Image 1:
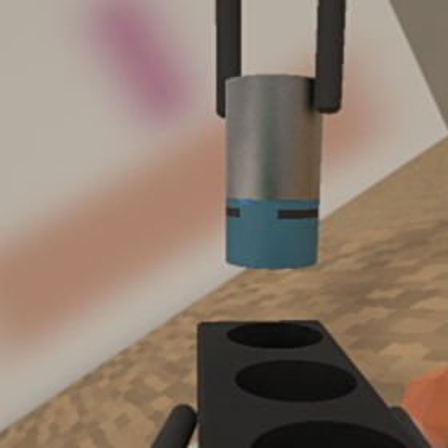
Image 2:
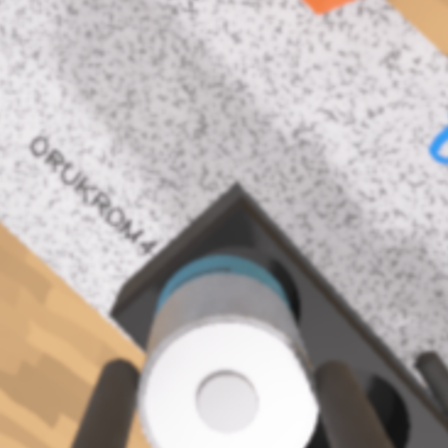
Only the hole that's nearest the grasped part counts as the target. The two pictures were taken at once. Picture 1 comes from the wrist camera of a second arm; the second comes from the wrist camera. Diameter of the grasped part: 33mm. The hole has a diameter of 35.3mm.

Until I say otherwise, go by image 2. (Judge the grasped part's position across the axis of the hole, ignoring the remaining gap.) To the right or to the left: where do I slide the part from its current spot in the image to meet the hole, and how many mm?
To the right, 4.4 mm
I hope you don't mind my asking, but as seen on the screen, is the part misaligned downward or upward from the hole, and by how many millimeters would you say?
Upward, 3.2 mm
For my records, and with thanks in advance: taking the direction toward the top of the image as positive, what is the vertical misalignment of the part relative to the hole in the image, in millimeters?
+3.2 mm
